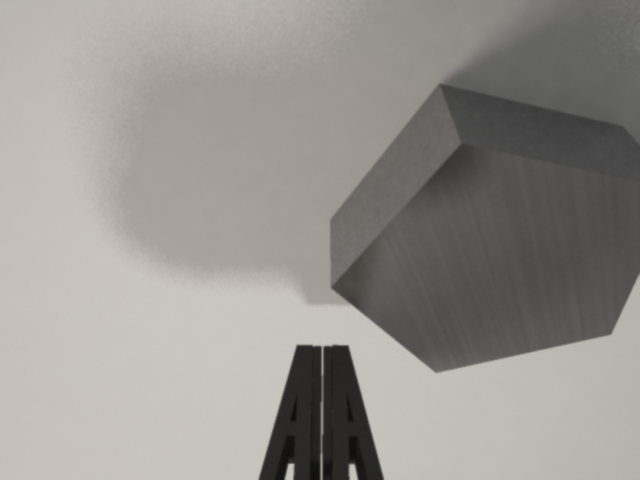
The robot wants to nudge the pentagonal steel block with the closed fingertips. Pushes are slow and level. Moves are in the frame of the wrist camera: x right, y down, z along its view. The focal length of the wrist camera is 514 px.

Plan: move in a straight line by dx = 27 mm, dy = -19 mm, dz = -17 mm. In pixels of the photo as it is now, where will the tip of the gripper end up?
(437, 293)

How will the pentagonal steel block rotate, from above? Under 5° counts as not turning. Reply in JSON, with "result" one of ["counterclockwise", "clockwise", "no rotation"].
{"result": "no rotation"}
